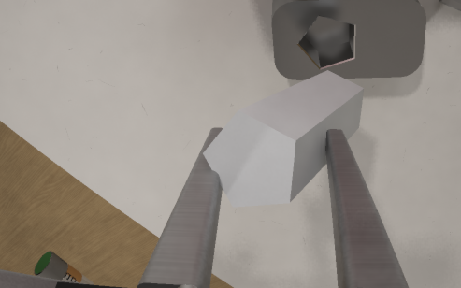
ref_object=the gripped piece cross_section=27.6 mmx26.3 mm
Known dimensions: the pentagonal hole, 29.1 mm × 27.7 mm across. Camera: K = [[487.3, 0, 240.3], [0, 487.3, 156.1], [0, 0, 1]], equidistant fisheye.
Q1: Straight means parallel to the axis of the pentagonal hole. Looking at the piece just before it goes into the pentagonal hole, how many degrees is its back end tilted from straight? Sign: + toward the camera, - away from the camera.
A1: +26°
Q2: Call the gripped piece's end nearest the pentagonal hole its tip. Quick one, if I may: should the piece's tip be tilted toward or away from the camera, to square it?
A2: Toward
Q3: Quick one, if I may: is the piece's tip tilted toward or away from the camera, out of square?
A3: Away
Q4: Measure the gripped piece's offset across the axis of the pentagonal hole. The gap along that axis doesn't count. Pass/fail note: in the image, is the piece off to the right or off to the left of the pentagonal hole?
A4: Off to the left
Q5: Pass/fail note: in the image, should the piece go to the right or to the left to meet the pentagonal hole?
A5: To the right
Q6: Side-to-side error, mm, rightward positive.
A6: -2.6 mm
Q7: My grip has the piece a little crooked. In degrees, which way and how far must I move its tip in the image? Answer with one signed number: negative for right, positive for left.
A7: 16°
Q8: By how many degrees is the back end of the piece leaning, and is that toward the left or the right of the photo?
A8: 16°, toward the left.
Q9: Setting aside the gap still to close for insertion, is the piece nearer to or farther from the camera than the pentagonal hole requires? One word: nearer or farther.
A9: farther
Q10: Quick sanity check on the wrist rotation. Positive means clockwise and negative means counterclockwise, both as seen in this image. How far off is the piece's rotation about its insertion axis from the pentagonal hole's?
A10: 4°
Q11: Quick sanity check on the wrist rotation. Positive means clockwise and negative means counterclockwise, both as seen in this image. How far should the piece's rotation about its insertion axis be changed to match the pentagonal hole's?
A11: -4°
